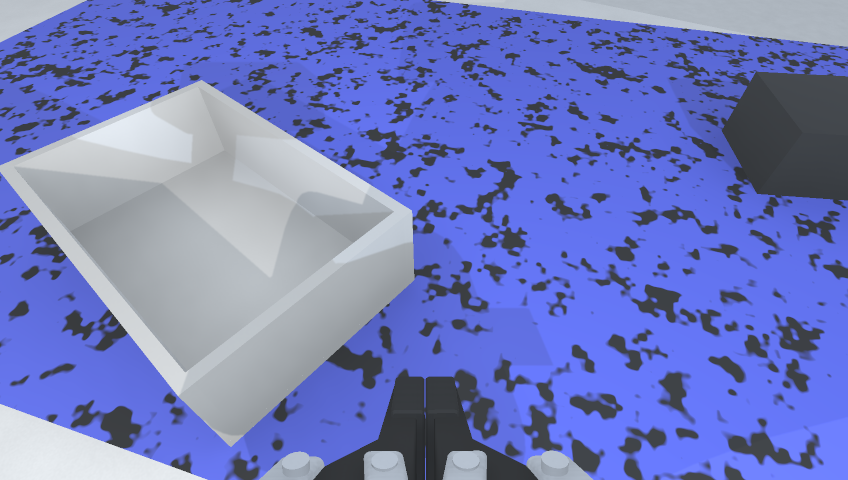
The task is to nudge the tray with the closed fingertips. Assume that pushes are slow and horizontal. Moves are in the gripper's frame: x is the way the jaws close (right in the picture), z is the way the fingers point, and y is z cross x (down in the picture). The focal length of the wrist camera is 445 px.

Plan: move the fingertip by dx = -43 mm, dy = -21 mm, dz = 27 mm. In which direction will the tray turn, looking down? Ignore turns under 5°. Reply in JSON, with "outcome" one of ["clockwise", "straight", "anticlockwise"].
{"outcome": "straight"}
